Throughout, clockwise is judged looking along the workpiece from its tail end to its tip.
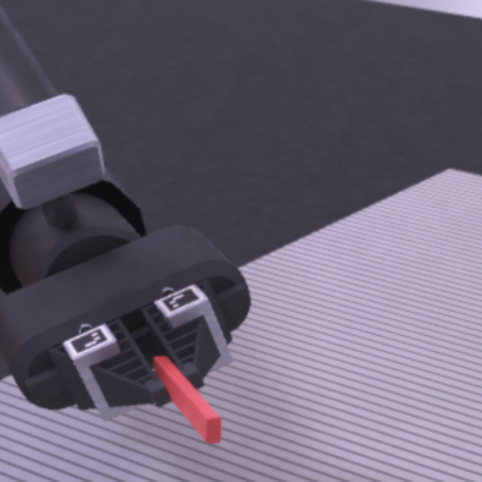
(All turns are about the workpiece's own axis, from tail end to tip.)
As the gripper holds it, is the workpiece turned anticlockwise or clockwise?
Anticlockwise

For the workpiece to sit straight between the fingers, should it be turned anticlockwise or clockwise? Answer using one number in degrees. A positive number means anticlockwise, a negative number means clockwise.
-23
